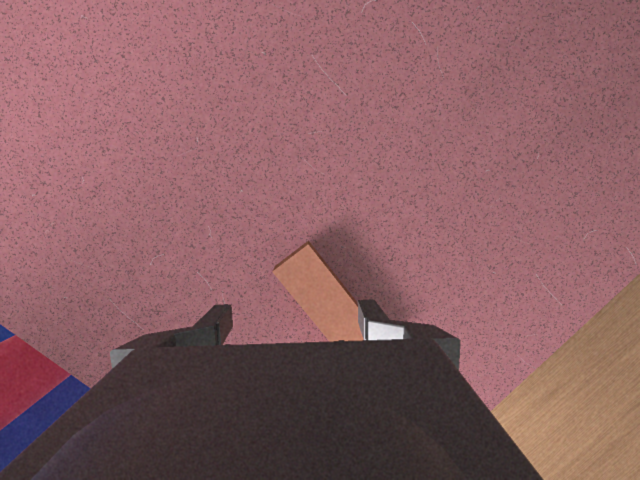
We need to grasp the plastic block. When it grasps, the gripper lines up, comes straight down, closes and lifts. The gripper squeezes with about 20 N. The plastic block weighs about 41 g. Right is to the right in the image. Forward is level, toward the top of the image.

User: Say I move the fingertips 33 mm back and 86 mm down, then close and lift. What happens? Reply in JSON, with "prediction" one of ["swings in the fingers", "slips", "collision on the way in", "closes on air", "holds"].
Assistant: {"prediction": "collision on the way in"}
